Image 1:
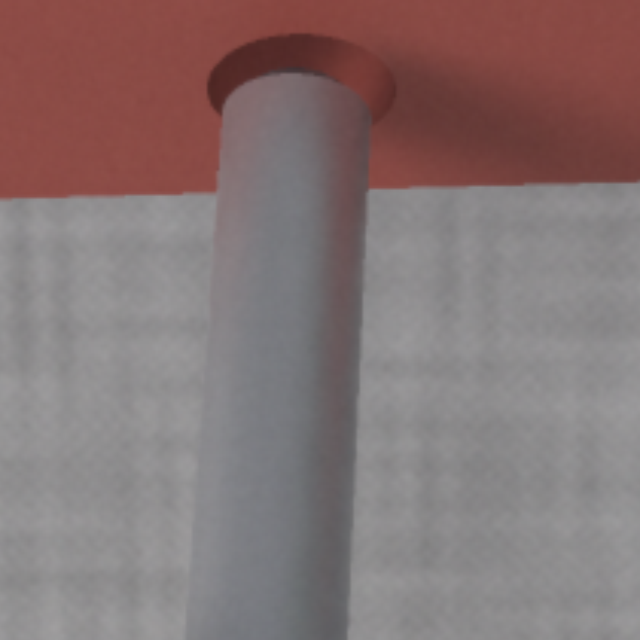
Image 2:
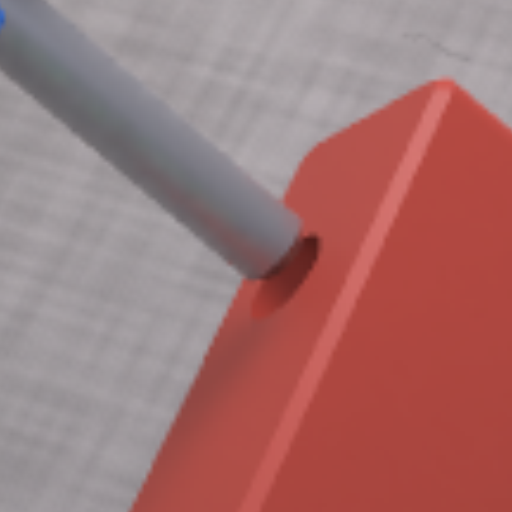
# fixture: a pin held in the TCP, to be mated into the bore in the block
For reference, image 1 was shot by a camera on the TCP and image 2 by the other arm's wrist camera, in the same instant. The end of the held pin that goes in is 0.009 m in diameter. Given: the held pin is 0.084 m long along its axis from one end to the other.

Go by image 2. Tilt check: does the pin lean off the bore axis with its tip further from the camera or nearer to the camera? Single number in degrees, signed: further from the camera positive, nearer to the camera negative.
-1.3
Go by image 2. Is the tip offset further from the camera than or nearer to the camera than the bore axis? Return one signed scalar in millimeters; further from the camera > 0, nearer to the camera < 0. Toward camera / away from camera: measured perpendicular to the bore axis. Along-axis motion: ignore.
-2
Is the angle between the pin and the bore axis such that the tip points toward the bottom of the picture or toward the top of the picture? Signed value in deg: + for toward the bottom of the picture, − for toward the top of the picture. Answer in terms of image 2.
1.9
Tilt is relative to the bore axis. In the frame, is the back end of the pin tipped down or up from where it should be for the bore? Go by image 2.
up
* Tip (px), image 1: (298, 95)
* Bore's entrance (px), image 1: (301, 90)
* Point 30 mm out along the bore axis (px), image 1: (297, 520)
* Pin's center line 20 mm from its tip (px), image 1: (281, 380)
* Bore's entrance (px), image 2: (285, 277)
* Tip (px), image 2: (284, 258)
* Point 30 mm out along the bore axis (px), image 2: (80, 115)
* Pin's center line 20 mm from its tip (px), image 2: (150, 144)
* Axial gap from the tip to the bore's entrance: 2 mm
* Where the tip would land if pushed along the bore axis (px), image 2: (299, 270)
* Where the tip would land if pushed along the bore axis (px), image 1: (298, 64)
